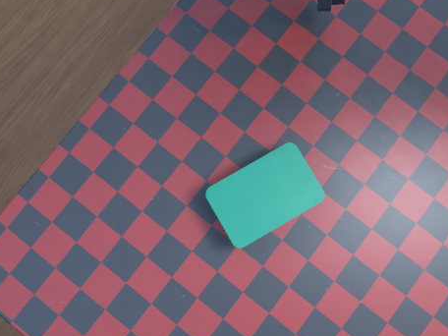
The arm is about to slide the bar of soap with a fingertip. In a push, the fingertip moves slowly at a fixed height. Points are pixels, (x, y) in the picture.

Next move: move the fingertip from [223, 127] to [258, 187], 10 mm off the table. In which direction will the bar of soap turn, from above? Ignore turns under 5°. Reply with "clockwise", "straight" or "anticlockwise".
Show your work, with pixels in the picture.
In the picture, it goes mostly down.
The center of mass is at [263, 195].
The push's line passes through the center of mass.
Pushing down, through the center of mass, slides it with almost no turn.
Answer: straight
